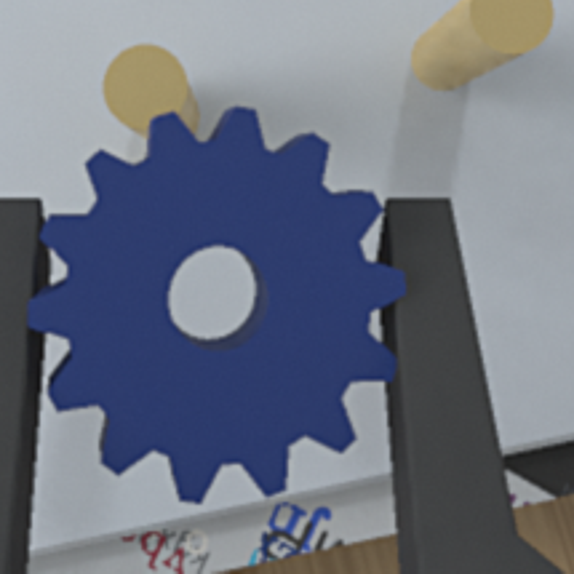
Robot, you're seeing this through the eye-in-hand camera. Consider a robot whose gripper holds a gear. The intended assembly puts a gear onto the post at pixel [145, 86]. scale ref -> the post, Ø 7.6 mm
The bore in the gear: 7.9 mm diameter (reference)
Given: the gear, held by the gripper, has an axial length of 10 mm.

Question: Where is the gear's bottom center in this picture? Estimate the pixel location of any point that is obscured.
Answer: (209, 289)
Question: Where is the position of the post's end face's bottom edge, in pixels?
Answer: (144, 130)
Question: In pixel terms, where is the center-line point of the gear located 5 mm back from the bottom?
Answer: (213, 294)
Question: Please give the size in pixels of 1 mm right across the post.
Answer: 11.1
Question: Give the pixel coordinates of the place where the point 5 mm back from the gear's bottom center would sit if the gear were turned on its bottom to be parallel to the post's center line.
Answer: (208, 293)
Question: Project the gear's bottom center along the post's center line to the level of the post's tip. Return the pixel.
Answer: (209, 288)
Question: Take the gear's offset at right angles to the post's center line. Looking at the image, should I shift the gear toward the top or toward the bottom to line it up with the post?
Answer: Shift it toward the top of the image.
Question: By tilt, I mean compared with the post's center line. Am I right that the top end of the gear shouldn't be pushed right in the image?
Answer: Yes
